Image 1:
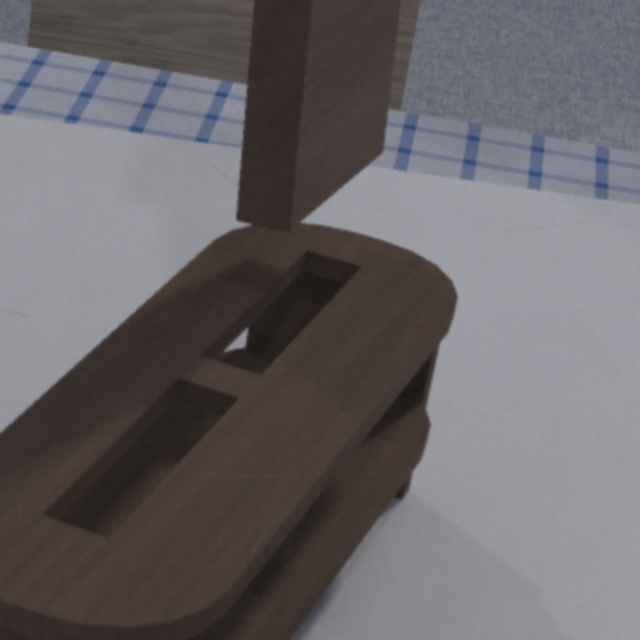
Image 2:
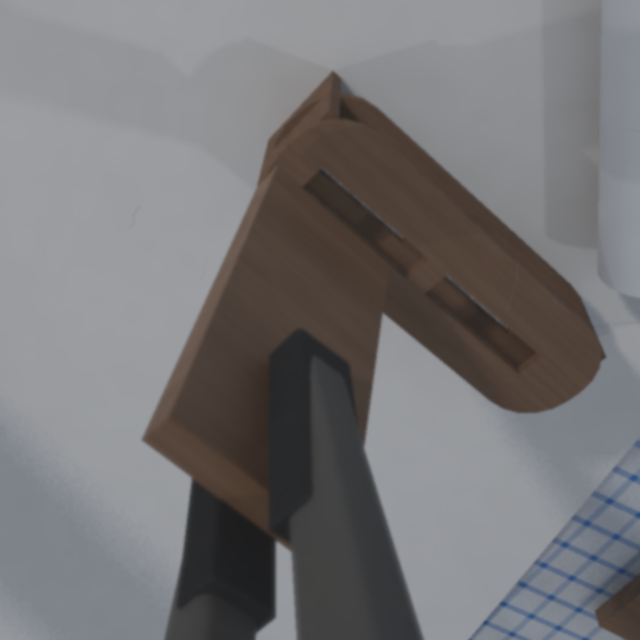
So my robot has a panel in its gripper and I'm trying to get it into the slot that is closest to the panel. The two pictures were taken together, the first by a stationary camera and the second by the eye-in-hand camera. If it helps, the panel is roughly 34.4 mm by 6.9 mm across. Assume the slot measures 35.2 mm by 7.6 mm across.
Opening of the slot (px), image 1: (285, 309)
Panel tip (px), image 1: (312, 186)
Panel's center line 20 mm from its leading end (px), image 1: (328, 27)
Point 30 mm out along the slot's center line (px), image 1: (323, 79)
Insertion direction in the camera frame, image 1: [-0.10, 0.85, 0.52]
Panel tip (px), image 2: (324, 225)
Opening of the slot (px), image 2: (365, 224)
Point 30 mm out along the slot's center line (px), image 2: (366, 287)
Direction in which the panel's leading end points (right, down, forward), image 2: [0.18, -0.53, 0.83]
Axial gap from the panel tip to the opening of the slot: 12.0 mm
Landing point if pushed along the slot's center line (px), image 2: (326, 203)
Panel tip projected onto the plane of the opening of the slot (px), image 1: (298, 272)

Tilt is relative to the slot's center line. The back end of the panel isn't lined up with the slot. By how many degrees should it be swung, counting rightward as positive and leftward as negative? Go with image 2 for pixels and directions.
+6°

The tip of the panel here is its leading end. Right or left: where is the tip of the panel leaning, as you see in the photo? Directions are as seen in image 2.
right

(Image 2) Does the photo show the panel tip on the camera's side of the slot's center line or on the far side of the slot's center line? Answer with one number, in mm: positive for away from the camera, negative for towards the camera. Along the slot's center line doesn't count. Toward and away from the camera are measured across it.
-5.4

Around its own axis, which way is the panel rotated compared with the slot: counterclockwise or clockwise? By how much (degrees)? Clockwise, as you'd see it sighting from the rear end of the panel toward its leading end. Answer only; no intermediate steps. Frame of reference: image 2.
0°

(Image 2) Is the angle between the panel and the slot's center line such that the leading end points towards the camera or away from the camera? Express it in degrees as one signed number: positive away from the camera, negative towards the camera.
-2

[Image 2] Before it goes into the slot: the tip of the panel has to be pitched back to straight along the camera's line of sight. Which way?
Away from the lens

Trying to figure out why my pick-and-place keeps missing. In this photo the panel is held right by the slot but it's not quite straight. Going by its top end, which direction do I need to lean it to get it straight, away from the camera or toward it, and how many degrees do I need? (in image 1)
Toward the camera, 4°

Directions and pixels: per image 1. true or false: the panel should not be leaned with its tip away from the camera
false
